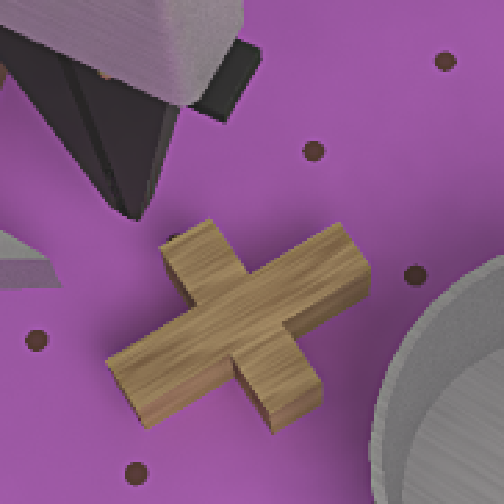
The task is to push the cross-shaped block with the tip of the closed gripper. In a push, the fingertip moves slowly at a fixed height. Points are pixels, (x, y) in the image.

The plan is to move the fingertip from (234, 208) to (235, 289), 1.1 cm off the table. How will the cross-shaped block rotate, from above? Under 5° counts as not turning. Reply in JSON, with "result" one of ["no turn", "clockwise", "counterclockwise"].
{"result": "counterclockwise"}
